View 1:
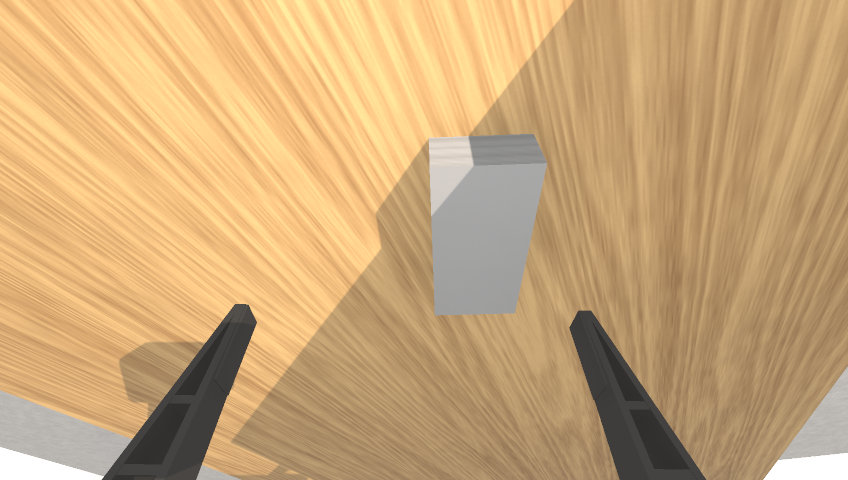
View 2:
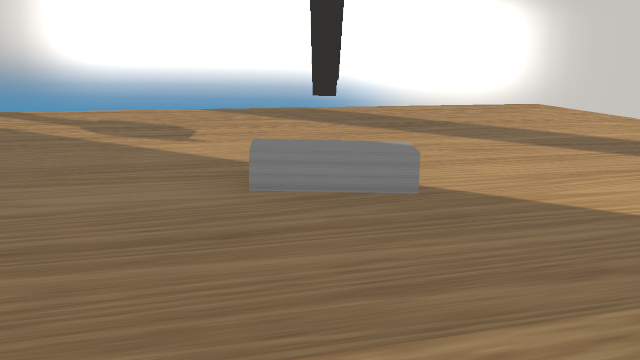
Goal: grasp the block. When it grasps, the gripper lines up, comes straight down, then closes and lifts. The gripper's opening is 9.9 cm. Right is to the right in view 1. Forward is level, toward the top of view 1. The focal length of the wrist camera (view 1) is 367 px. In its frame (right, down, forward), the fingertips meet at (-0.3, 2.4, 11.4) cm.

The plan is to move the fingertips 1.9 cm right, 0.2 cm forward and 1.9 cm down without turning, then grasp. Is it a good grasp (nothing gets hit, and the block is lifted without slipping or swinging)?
No

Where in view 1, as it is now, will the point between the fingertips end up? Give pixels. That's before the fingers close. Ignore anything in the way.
(470, 265)

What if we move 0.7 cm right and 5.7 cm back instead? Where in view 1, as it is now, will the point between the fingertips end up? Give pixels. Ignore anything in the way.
(433, 397)

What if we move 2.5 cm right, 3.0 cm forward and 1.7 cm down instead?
(499, 206)

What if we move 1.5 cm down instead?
(415, 279)

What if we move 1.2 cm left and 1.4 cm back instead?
(379, 340)

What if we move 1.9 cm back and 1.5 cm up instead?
(414, 390)

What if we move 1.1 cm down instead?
(415, 287)

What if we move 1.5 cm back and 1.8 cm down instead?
(416, 300)
